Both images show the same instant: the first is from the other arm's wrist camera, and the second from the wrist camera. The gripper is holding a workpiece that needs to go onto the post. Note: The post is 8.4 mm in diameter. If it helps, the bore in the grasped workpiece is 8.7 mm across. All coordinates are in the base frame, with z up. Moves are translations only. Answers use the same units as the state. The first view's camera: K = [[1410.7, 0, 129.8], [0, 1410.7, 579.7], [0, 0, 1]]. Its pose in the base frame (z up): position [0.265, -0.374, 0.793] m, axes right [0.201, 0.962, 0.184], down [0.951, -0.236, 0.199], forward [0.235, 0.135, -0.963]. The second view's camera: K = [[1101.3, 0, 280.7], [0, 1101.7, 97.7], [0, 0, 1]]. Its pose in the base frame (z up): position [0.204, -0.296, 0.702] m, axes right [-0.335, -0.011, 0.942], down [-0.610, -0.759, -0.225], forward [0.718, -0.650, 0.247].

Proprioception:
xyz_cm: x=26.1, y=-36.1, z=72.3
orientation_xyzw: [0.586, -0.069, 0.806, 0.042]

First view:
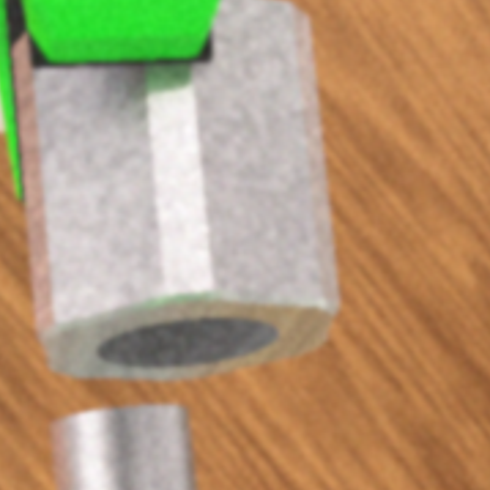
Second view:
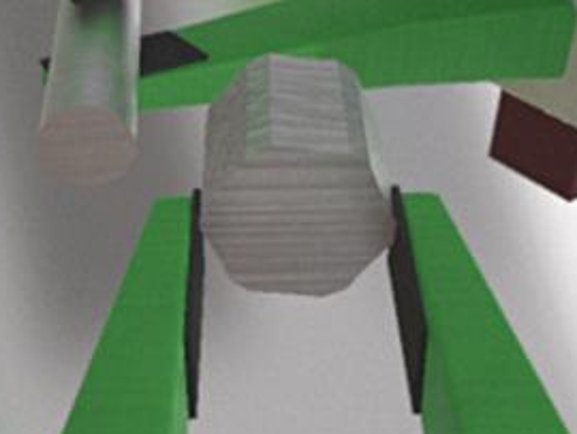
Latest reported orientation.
[0.586, -0.069, 0.806, 0.042]
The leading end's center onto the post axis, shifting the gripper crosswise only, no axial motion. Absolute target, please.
x=26.5, y=-36.2, z=70.6
